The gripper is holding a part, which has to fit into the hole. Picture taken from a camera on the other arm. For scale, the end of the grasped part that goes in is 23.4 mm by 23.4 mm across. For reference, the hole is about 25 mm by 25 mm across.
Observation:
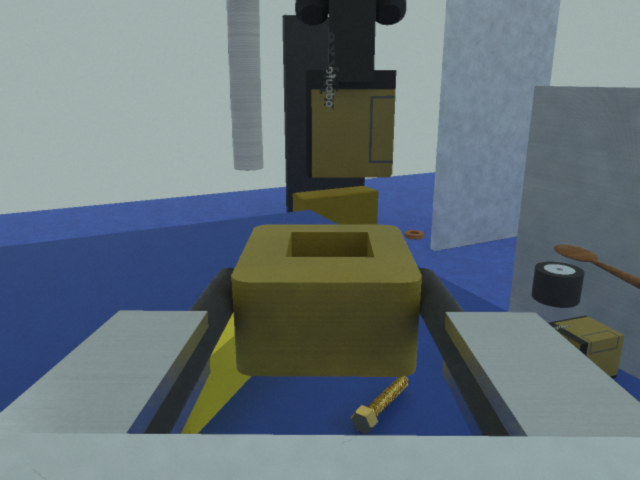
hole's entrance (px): (329, 243)
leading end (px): (347, 170)
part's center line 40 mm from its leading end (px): (349, 24)
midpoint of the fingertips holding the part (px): (350, 15)
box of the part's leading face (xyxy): [308, 164, 389, 177]
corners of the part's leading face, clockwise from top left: (311, 164), (381, 164), (389, 177), (308, 177)
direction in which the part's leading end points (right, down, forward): [0.00, 0.96, 0.29]
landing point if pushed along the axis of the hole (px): (346, 241)
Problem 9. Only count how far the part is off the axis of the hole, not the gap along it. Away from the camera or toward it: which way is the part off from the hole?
away
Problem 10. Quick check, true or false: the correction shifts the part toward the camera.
True
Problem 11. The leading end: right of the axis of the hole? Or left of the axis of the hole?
right
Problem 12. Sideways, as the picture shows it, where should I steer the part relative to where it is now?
Further left
